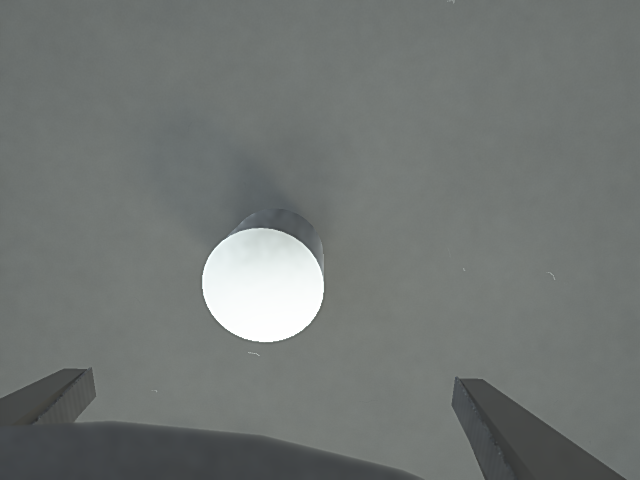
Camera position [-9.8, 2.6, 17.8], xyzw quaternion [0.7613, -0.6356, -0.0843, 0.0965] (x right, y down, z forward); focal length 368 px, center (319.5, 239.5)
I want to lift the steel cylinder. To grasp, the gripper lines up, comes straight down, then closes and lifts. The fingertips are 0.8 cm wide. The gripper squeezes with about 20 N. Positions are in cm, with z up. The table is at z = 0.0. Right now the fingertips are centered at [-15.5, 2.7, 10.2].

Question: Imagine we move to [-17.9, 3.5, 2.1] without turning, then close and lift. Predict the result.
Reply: It slips out as the fingers close.

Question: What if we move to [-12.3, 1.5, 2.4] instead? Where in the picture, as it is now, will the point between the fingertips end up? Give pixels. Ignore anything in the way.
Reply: [338, 208]

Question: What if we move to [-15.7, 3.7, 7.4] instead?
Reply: [255, 328]
